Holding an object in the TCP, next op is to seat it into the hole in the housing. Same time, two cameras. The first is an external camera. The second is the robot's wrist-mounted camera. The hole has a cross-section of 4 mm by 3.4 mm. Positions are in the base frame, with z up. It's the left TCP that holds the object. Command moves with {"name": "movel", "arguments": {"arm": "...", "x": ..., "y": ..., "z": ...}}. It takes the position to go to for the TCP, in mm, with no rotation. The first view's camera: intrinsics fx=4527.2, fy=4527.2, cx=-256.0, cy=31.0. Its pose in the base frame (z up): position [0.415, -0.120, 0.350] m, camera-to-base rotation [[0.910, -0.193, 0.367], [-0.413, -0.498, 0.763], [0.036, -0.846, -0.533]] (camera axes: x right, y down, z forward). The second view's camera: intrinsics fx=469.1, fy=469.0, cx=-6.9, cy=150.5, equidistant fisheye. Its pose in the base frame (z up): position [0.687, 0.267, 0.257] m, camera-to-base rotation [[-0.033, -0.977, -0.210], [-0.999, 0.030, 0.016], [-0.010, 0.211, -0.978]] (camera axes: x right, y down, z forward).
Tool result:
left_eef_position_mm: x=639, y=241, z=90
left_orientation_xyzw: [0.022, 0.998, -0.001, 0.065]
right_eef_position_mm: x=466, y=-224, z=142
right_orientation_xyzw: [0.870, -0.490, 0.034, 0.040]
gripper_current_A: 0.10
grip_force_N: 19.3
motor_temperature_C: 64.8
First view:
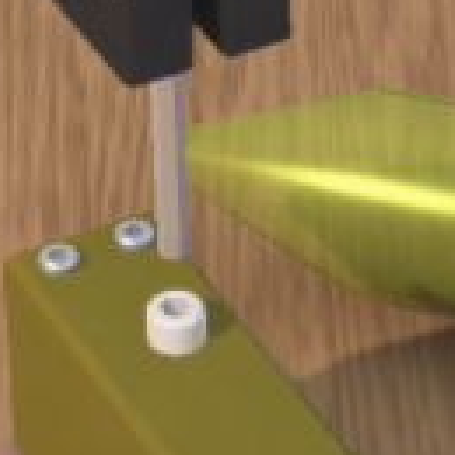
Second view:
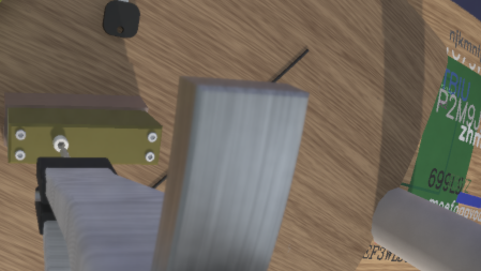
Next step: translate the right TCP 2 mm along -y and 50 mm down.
{"name": "movel", "arguments": {"arm": "right", "x": 466, "y": -226, "z": 92}}

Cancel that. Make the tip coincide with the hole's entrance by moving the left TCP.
{"name": "movel", "arguments": {"arm": "left", "x": 640, "y": 241, "z": 82}}

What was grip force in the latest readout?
19.3 N
